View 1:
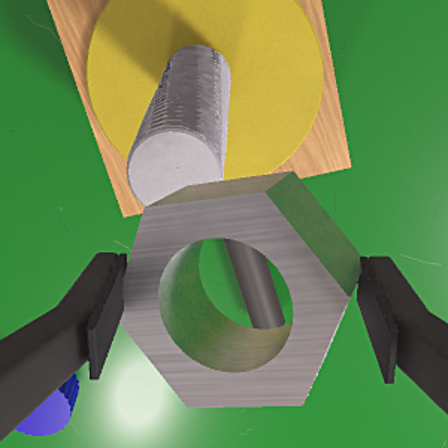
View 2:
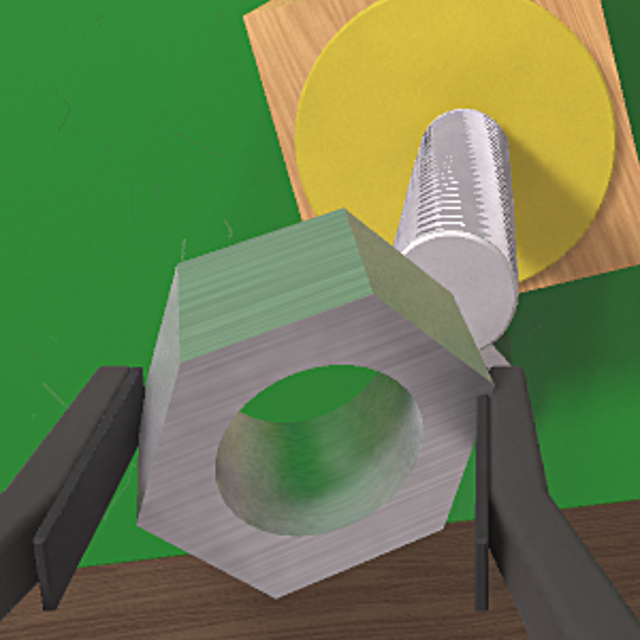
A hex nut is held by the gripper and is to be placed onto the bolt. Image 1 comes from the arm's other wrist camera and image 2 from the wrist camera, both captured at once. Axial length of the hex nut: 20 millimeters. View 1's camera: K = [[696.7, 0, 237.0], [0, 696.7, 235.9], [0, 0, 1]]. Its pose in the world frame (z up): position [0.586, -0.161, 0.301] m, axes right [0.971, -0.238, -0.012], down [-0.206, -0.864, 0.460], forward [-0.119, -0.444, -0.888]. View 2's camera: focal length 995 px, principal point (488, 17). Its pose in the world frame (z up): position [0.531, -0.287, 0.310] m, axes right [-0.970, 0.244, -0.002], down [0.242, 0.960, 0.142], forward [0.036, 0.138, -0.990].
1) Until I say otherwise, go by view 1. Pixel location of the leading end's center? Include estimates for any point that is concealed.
(256, 271)

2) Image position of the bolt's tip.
(174, 175)

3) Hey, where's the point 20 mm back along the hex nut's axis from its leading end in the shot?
(224, 306)

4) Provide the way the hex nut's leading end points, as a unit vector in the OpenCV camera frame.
[0.31, -0.26, 0.92]

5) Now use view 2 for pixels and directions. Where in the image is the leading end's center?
(300, 347)

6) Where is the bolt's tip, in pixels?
(450, 295)

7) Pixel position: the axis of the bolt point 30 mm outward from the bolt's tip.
(442, 384)

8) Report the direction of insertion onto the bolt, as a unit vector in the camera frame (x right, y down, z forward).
[0.00, -0.14, 0.99]

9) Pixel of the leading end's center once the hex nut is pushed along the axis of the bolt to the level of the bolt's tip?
(337, 256)

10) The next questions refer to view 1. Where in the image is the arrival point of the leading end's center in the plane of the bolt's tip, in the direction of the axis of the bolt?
(254, 202)

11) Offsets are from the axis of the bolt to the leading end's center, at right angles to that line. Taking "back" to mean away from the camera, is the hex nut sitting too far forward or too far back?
too far back

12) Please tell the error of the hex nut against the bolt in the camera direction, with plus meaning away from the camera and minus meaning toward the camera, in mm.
+5.1 mm

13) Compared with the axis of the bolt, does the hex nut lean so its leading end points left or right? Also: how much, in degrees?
right, 18 deg

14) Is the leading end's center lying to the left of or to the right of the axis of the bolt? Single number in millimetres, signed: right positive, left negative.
20.1

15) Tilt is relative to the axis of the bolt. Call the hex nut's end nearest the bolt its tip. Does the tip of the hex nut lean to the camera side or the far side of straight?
It leans to the far side, by 10°.

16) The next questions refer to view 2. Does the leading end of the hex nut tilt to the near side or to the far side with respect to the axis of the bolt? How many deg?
near side, 7 deg

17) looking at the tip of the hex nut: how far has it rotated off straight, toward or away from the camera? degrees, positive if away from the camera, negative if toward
-7°

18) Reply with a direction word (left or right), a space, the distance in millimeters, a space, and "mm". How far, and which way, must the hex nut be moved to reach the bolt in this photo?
right 20.6 mm

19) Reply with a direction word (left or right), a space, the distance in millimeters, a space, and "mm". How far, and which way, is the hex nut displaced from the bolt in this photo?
left 20.6 mm
